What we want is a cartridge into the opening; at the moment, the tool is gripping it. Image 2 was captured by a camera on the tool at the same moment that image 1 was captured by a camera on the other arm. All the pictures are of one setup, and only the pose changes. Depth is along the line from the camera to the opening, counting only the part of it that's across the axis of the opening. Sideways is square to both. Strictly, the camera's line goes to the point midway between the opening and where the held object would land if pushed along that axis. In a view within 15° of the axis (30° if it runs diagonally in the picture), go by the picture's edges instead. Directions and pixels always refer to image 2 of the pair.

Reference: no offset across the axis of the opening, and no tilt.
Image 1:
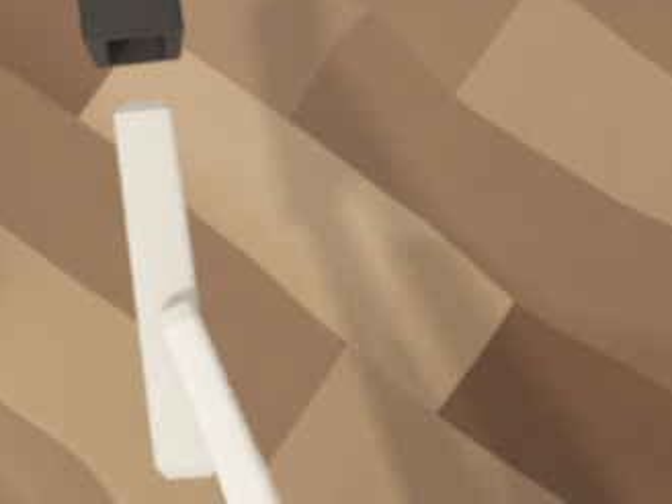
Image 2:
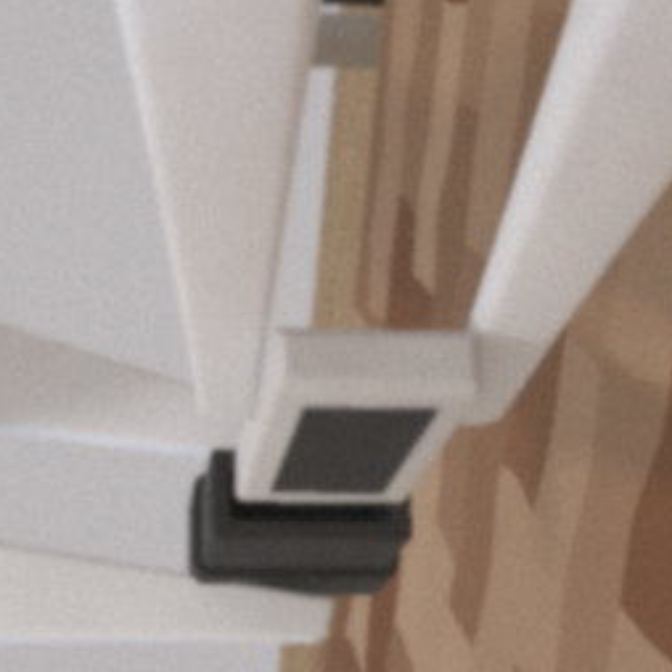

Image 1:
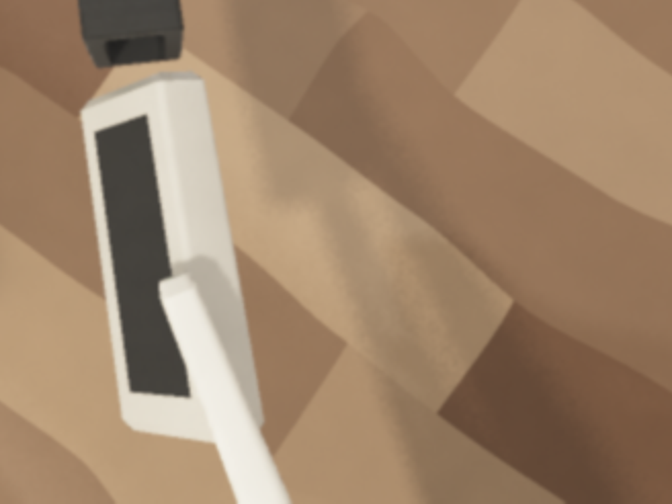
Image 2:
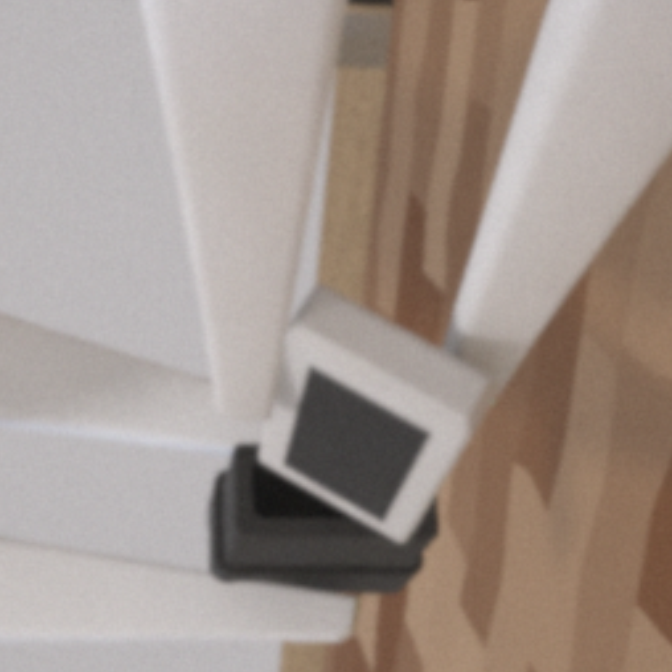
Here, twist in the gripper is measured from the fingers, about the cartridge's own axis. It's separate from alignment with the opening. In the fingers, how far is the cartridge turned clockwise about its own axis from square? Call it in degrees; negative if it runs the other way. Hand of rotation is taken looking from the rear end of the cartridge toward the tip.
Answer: +32
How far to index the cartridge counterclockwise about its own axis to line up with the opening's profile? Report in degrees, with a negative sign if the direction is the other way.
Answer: +32
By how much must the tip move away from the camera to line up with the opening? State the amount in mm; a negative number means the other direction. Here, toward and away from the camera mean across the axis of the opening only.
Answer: 0
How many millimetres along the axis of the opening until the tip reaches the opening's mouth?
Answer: 5 mm
